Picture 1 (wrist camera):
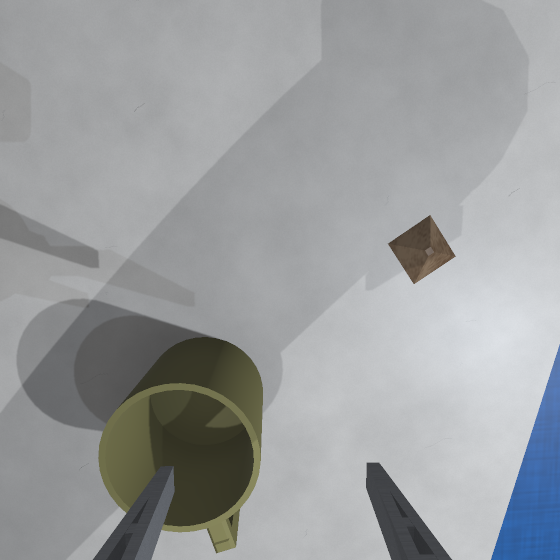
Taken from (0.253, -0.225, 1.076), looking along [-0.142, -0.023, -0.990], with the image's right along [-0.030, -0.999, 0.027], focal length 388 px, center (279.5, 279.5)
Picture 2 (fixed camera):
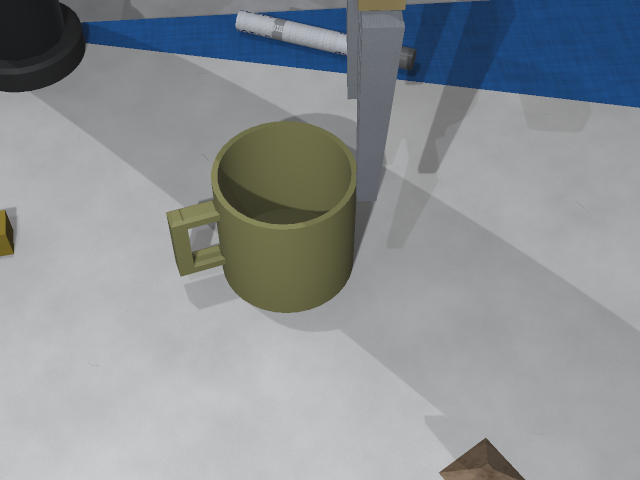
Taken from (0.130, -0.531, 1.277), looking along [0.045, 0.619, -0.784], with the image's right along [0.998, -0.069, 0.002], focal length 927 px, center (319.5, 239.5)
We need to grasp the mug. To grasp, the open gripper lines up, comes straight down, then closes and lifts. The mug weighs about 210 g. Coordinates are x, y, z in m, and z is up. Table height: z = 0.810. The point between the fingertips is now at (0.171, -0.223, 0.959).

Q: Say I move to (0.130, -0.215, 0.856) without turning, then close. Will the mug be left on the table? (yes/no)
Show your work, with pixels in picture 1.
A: Open fingertips: (206, 431) and (310, 429)
Their height above the table: 0.046 m
Way in: clear.
The fingers overlap it by 0.034 m from their tips.
Width at the pads: 0.003 m
Once gripped, the pads press on it head-on.
Weight: about 210 g
Center of mass: (199, 423), 0.038 m horizontally from the middle of where it's gripped
The pads can hold that.
Answer: no

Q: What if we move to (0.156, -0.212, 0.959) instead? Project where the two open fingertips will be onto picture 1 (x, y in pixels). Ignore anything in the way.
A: (143, 524) and (333, 519)

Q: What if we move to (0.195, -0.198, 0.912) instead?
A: (138, 361) and (283, 359)

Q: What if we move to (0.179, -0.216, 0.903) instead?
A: (187, 387) and (322, 385)

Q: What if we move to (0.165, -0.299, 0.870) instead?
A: (349, 380) and (460, 379)

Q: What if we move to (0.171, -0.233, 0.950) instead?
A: (207, 461) and (387, 458)

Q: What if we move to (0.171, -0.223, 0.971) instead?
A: (164, 504) and (376, 500)
